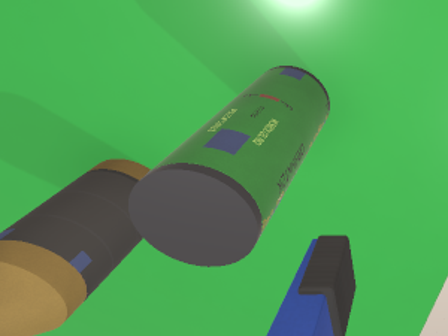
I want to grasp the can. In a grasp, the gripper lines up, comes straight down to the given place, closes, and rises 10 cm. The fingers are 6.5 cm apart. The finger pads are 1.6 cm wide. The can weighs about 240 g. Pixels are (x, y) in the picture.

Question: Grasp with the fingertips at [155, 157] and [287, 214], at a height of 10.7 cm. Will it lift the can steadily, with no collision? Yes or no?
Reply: Yes
